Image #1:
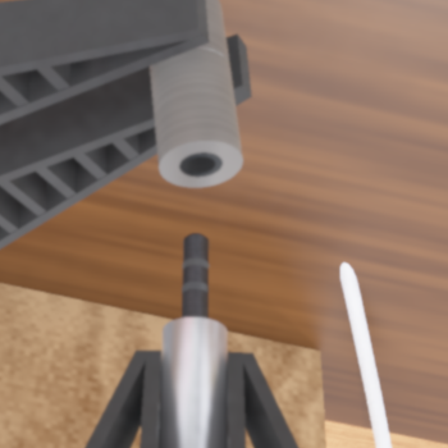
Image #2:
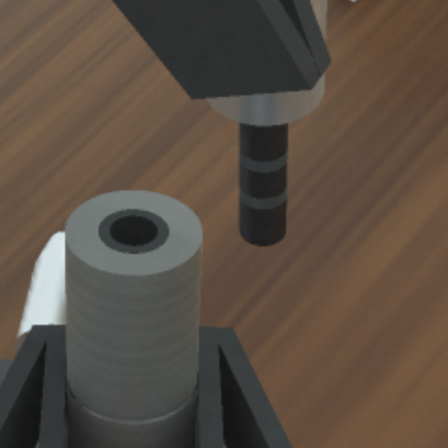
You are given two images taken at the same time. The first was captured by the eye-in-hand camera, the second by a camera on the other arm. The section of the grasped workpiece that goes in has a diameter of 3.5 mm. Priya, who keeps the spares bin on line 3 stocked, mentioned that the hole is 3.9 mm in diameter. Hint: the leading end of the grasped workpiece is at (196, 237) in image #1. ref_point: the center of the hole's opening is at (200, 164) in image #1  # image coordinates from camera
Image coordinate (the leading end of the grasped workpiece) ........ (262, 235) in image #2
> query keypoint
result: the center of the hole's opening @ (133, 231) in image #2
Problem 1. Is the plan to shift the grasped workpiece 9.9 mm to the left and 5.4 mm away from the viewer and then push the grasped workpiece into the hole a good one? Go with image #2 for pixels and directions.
No. Tilt the grasped workpiece's back end 3° to the right and 6° away from the viewer, pivoting on its tip. Then make that move, and push it straight in.
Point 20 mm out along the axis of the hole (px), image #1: (216, 303)
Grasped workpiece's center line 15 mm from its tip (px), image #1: (194, 338)
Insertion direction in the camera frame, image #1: [-0.07, -0.82, 0.56]
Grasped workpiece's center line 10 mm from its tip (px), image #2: (263, 131)
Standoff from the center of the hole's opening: 4.3 mm
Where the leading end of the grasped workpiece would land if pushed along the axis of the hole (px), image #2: (260, 280)
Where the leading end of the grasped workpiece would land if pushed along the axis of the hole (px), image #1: (193, 210)
